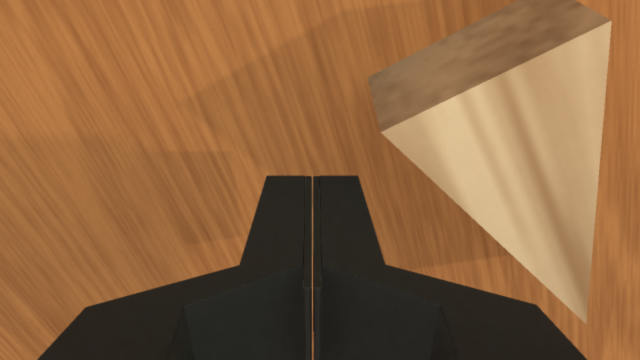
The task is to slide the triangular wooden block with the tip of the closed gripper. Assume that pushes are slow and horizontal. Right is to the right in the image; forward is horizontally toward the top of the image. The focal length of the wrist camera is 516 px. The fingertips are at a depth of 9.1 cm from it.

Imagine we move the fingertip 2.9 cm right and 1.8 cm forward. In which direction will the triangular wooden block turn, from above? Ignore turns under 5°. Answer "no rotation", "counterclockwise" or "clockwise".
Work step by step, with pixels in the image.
The push goes from [312, 224] to [497, 131].
In the image, it goes mostly right.
The center of mass is at [506, 145]. Projected to the push's height, it's at [514, 157].
The push's line passes above the center of mass.
Pushing right, above the center of mass, turns it clockwise.
Answer: clockwise

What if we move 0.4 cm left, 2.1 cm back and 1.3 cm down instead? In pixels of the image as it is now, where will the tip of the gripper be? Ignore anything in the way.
[296, 265]

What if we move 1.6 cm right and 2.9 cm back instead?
[391, 335]
